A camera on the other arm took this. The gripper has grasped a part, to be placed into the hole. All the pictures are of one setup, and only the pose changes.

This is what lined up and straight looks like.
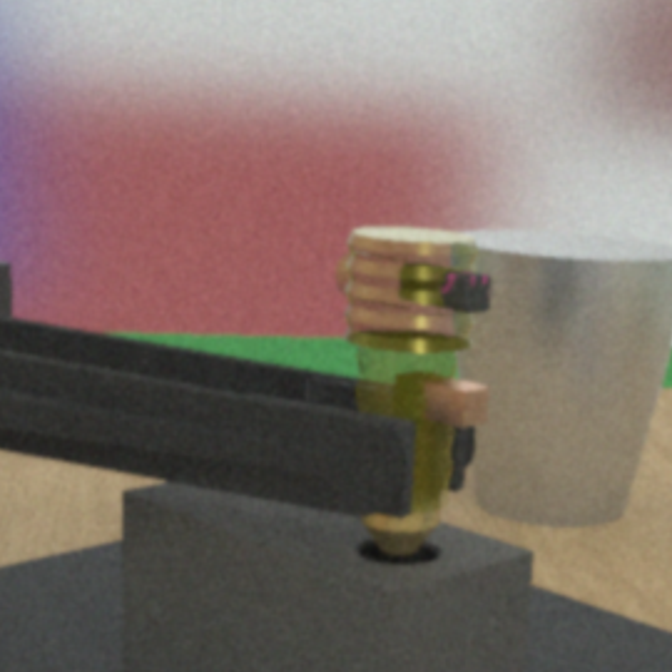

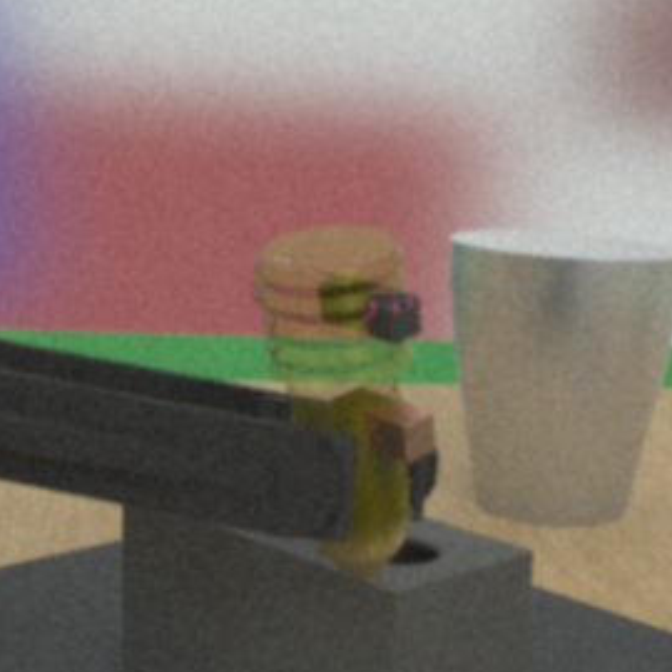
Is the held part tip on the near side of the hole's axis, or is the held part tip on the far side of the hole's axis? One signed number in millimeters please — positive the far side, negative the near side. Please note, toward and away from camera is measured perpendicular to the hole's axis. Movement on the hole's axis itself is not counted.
-13.7

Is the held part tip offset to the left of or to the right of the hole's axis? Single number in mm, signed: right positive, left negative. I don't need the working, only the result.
-4.4

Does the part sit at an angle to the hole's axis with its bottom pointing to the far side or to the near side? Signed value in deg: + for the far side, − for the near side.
+13
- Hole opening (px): (398, 550)

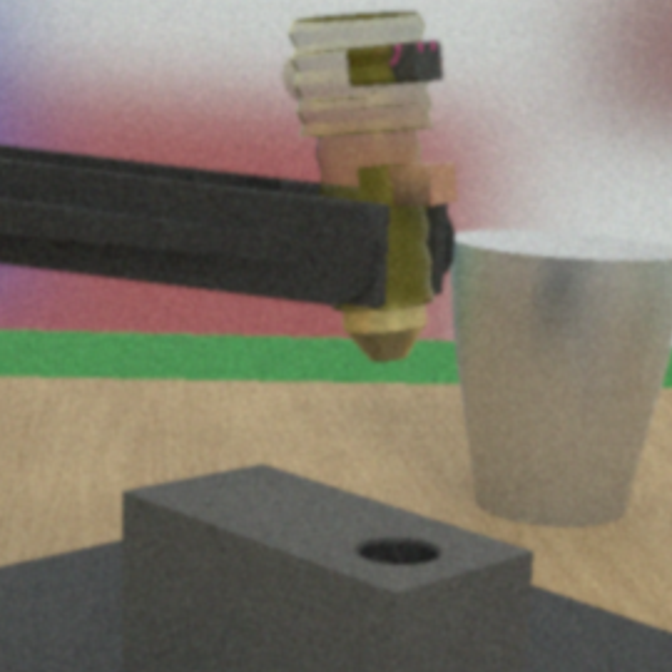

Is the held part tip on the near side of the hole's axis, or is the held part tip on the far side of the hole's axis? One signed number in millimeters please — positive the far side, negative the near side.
-2.8

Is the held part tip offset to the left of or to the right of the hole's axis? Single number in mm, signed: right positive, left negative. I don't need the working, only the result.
-2.6

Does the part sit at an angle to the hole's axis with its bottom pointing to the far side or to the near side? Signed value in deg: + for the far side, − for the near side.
-1
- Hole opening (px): (398, 550)

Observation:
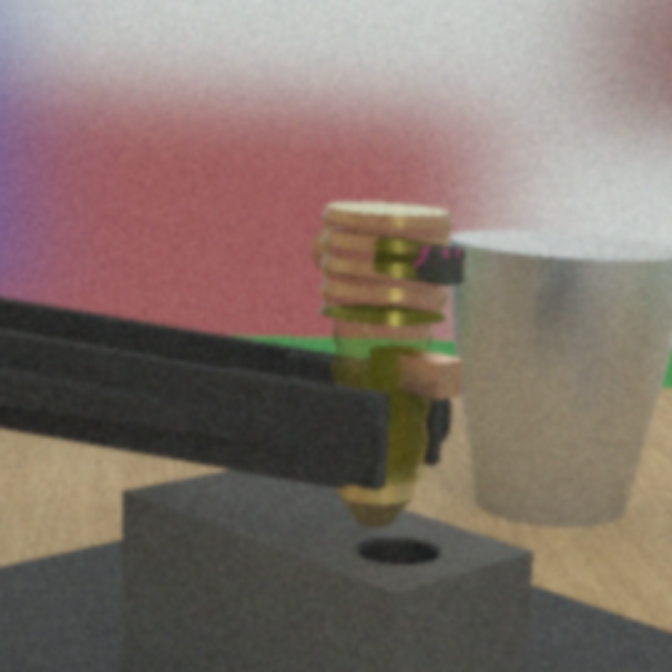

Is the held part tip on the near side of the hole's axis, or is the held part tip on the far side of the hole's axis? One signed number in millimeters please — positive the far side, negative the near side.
+2.8

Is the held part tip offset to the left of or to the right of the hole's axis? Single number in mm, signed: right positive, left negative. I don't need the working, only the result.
-3.4

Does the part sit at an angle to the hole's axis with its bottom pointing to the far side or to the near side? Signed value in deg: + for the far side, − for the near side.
0
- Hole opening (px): (398, 550)

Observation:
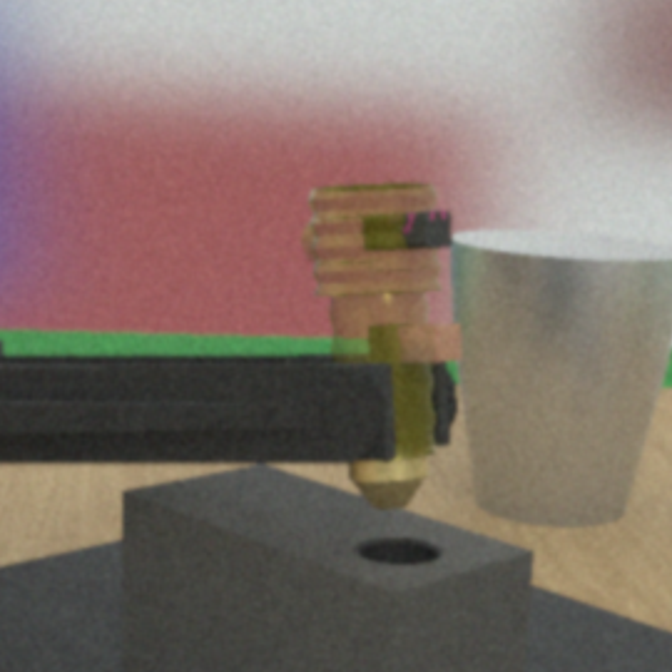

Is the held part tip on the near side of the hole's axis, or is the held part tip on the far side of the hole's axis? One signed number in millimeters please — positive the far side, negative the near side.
+0.7

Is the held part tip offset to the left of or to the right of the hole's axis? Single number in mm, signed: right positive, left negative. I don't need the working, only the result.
-1.4

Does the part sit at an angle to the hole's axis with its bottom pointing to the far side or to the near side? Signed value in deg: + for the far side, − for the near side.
-7
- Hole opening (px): (398, 550)
